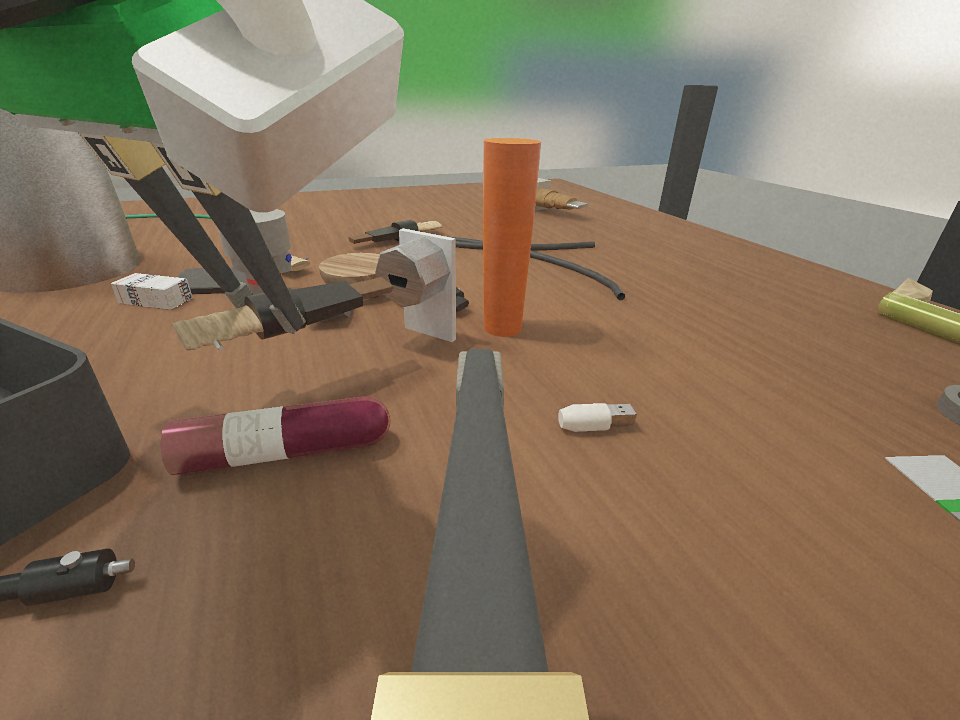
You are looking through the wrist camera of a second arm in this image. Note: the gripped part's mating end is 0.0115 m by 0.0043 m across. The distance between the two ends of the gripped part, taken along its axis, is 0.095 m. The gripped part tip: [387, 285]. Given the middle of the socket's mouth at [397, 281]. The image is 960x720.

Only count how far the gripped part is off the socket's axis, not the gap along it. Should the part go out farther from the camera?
Yes

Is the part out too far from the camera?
No

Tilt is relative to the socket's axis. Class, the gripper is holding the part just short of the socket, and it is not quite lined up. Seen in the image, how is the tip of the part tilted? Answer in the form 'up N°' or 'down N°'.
down 9.9°

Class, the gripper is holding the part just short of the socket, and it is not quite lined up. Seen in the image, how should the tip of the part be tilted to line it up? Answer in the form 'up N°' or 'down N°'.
up 9.9°

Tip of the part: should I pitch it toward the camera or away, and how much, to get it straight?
Away, 16.1°

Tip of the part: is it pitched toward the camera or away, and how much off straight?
Toward, 16.1°
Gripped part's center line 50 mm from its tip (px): [291, 308]
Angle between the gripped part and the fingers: 68.9 deg
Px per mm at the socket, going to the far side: 1.4
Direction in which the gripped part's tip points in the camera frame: [0.75, -0.31, 0.58]
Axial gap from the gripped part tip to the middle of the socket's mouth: 10 mm
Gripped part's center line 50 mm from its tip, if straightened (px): [312, 320]
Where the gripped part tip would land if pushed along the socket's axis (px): [399, 279]
